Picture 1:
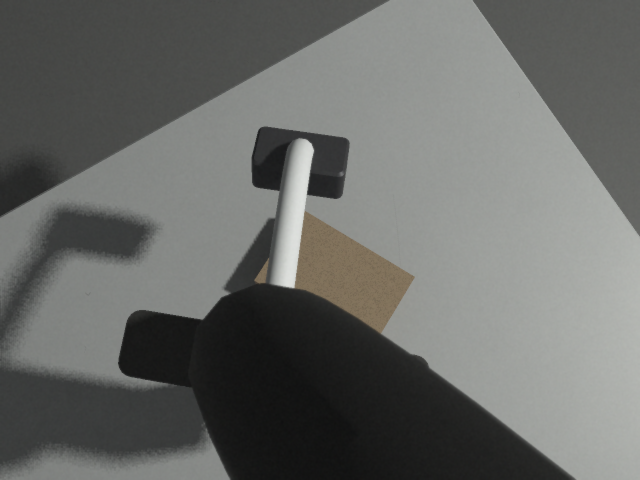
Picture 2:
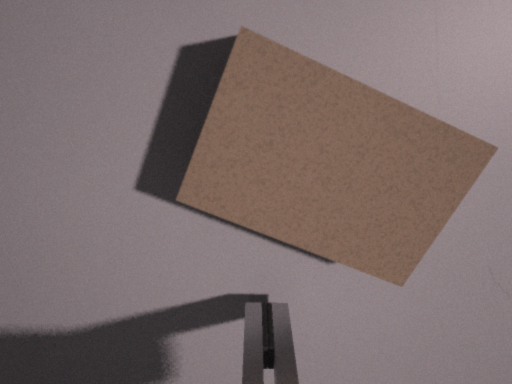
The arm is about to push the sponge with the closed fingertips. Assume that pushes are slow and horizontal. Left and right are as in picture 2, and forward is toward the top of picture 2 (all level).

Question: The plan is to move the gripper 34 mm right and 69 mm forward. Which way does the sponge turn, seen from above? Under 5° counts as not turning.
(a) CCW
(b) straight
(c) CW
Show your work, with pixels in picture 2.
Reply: The push goes from (266, 311) to (355, 168).
In picture 2, it goes mostly up.
The center of mass is at (325, 164).
The push's line passes right of the center of mass.
Pushing up, right of the center of mass, turns it counterclockwise.
Answer: a

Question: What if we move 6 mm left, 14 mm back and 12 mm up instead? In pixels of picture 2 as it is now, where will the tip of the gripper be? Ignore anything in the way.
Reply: (252, 354)

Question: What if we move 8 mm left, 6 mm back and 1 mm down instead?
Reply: (248, 320)

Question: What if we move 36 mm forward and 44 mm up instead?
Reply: (271, 313)

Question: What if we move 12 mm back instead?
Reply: (266, 331)
